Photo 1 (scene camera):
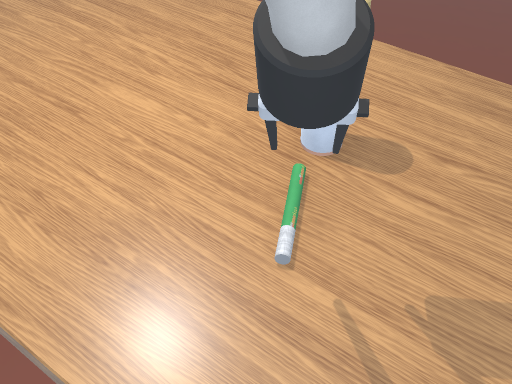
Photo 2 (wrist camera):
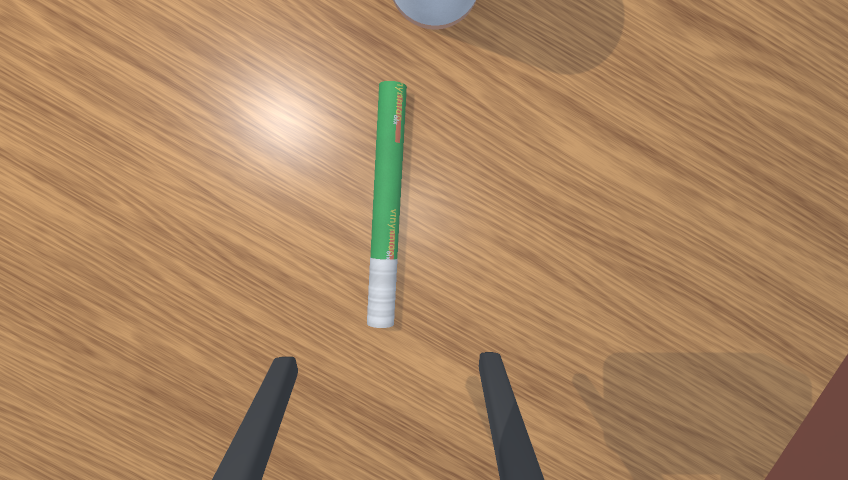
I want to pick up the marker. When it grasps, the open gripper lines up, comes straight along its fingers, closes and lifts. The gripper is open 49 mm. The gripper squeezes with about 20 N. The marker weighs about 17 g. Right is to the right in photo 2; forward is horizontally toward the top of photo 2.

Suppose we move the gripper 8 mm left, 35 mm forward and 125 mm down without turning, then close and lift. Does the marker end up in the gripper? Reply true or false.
true

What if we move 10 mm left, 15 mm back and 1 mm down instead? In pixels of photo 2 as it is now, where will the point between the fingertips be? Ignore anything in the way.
(351, 416)

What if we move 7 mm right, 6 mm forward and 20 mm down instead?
(414, 320)

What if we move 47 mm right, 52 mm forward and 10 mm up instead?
(580, 164)
